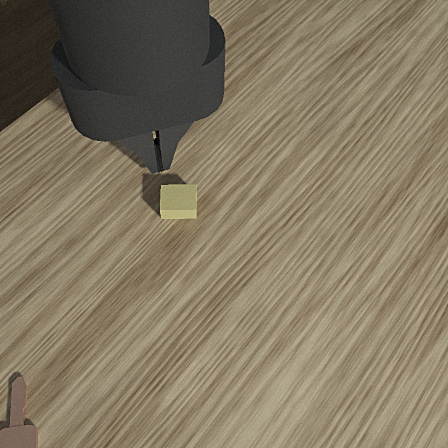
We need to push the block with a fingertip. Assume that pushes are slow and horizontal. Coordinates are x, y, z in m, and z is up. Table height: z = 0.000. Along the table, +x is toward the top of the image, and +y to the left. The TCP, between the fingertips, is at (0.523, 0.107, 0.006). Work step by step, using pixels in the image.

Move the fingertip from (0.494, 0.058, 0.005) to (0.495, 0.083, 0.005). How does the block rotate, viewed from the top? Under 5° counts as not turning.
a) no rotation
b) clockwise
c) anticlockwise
Center of mass: (178, 201)
Path: (228, 204) to (192, 202)
The line of the push goes through the center of mass.
That leaves almost no lever to turn it.
Answer: a
